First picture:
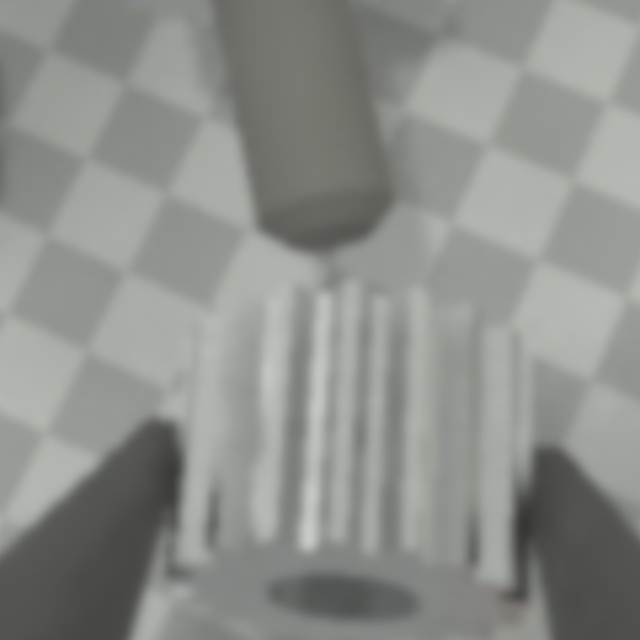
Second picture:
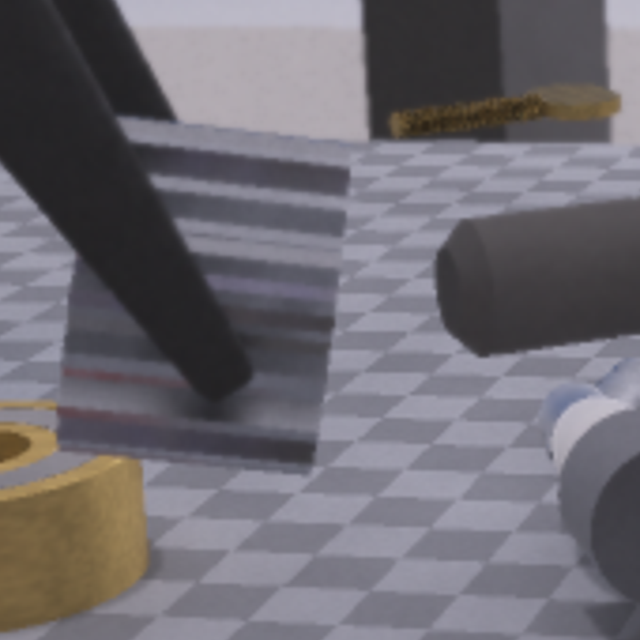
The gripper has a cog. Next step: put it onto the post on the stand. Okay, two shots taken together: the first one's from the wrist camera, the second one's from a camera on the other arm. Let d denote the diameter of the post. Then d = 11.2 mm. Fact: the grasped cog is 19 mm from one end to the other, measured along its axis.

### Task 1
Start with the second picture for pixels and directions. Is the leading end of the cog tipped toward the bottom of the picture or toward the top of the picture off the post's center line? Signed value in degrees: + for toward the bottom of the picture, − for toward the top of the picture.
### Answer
+14
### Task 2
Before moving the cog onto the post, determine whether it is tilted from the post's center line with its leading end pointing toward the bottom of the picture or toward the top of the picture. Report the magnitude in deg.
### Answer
Down, 14°
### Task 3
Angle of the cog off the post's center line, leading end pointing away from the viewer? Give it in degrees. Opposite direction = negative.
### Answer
-12
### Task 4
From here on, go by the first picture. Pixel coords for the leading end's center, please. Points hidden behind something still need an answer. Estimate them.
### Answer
x=356, y=355
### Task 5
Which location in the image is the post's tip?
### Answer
x=331, y=237
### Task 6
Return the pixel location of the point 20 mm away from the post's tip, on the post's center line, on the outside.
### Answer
x=386, y=490
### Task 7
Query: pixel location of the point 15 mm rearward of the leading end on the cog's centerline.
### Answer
x=346, y=544
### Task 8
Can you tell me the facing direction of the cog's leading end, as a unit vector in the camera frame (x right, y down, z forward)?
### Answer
[0.12, -0.87, 0.48]
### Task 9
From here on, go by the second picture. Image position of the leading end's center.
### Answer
x=330, y=308
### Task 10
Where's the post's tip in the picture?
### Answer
x=448, y=291
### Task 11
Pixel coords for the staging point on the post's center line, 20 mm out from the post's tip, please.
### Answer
x=196, y=325
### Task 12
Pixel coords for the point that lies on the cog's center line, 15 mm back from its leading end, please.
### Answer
x=133, y=287
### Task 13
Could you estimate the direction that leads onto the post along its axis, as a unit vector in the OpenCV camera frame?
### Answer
[0.91, -0.11, 0.40]
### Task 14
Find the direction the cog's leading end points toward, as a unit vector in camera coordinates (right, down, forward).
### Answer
[0.97, 0.12, 0.19]
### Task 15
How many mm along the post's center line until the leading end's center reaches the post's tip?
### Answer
10 mm
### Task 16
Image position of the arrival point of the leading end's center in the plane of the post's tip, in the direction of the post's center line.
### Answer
x=448, y=292
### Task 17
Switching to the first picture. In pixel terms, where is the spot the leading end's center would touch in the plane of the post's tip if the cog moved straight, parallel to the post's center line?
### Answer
x=331, y=238
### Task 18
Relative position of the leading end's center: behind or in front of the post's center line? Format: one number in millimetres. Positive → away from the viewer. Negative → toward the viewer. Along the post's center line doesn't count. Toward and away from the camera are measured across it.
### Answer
0
